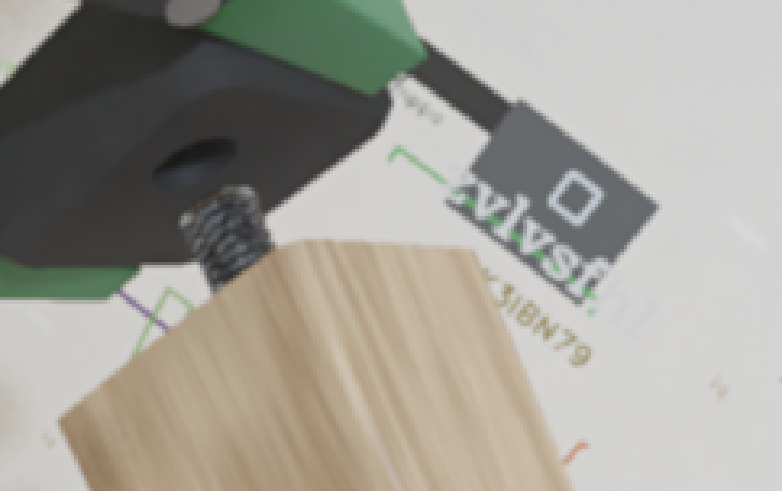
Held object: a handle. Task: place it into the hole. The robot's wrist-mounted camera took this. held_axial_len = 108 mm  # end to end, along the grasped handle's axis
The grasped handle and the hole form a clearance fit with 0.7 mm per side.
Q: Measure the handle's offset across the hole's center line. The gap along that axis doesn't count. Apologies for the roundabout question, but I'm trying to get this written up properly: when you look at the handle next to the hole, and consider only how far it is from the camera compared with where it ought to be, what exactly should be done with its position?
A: Move it farther from the camera
